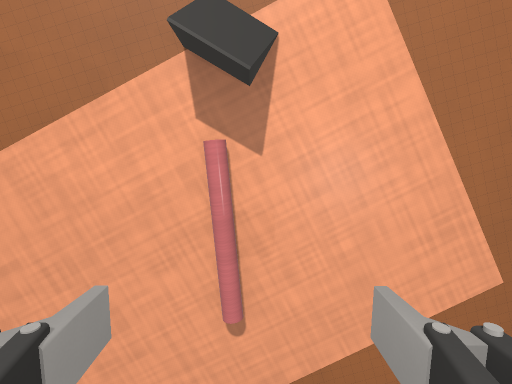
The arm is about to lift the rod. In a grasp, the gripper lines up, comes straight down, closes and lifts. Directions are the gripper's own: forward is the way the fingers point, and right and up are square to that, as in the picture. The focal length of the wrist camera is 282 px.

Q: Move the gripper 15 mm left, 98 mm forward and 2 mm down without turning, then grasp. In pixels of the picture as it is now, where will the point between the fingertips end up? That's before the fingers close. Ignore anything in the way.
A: [226, 242]

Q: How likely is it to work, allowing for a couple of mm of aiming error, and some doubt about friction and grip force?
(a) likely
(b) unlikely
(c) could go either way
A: b

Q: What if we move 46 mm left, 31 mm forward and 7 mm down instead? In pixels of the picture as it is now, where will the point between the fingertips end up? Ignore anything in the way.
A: [153, 291]

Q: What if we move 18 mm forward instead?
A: [243, 291]

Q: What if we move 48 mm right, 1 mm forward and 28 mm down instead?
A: [356, 373]

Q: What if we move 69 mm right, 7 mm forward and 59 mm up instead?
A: [415, 166]

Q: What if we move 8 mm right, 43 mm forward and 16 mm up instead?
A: [259, 241]
